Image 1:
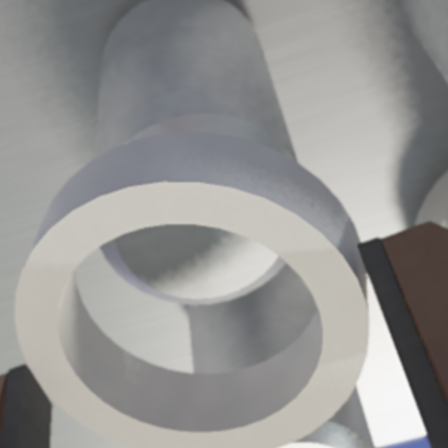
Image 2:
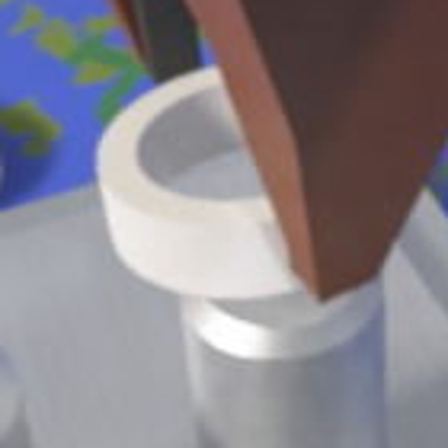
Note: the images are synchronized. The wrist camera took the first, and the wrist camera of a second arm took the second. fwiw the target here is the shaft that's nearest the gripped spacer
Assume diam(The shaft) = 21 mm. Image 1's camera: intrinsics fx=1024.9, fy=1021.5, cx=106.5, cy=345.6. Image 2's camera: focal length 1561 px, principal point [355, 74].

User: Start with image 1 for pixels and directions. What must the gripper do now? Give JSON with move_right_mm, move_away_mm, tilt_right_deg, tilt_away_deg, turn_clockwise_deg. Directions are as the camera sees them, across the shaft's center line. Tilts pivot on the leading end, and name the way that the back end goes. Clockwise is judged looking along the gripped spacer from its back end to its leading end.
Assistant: {"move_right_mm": 0.9, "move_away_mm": -1.2, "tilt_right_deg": 9, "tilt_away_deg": -3, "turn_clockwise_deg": 0}
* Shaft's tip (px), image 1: [200, 224]
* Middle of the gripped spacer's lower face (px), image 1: [196, 279]
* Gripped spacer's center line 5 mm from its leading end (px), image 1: [191, 312]
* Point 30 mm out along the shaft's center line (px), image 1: [225, 424]
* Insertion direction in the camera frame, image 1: [0.02, -0.58, 0.82]
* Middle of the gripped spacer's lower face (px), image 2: [263, 205]
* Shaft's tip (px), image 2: [281, 267]
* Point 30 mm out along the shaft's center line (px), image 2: [263, 27]
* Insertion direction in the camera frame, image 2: [0.02, 0.79, 0.61]
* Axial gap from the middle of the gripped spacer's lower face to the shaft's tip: 7.9 mm
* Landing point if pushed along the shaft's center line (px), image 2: [267, 263]
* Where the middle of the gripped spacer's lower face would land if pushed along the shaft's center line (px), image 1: [192, 236]
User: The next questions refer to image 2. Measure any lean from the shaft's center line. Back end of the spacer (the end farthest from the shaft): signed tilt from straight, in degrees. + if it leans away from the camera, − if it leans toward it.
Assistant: 8°
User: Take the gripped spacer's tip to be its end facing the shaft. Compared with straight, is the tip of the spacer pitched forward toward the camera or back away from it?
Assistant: The tip is pitched forward toward the camera.
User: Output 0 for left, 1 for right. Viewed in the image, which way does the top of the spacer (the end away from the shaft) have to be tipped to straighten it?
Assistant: 1
